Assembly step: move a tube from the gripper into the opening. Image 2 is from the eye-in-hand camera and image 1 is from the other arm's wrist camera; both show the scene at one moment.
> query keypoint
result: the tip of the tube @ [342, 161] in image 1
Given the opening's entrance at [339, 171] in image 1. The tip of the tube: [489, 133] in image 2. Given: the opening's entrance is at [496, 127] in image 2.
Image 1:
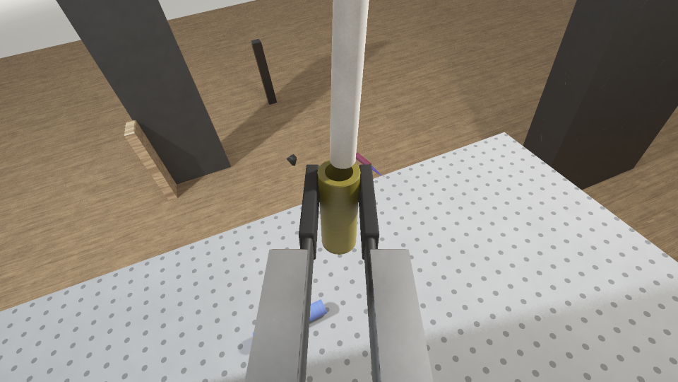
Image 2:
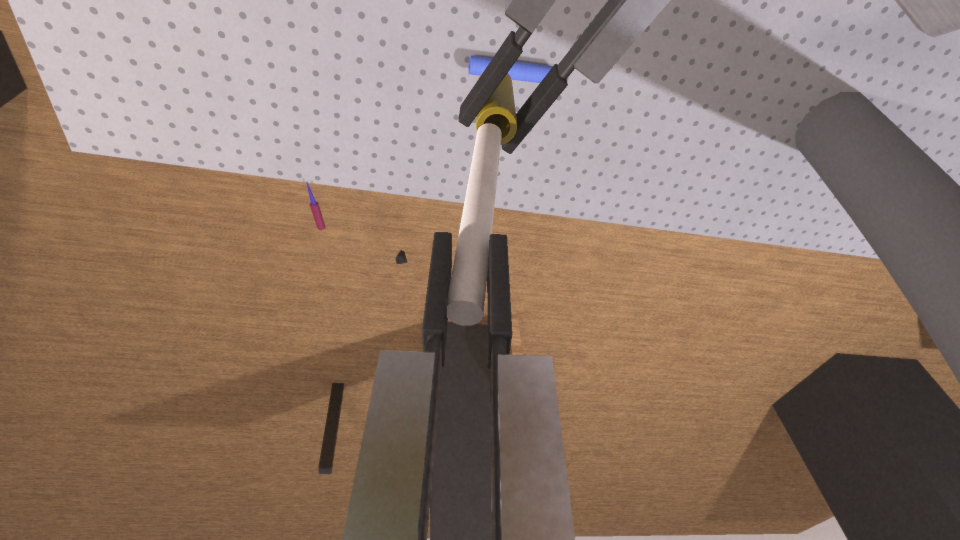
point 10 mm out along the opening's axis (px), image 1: [339, 153]
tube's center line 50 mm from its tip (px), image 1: [348, 43]
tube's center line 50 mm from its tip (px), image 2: [480, 198]
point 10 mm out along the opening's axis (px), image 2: [497, 137]
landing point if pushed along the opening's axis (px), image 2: [489, 131]
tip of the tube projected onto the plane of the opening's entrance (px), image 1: [342, 165]
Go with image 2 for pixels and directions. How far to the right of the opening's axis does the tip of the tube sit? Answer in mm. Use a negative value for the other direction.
-3.4
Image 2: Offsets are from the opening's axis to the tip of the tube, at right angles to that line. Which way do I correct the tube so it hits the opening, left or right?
right
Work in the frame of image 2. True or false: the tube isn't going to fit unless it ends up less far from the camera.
True
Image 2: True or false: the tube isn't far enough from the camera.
False
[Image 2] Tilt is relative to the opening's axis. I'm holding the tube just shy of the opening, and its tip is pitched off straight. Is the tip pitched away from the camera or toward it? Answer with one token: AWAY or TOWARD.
TOWARD
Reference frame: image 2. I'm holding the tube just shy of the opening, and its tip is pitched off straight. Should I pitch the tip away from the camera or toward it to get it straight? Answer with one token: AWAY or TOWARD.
AWAY
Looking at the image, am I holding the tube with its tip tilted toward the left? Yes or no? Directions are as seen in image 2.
No
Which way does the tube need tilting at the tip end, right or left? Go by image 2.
Left
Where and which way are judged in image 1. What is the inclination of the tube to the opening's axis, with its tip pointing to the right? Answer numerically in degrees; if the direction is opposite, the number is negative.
-2
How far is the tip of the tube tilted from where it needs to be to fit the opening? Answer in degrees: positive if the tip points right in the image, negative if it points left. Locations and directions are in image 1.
-2°
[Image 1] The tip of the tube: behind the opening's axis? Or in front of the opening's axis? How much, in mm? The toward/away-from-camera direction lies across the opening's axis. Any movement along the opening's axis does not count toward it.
behind, 3.7 mm
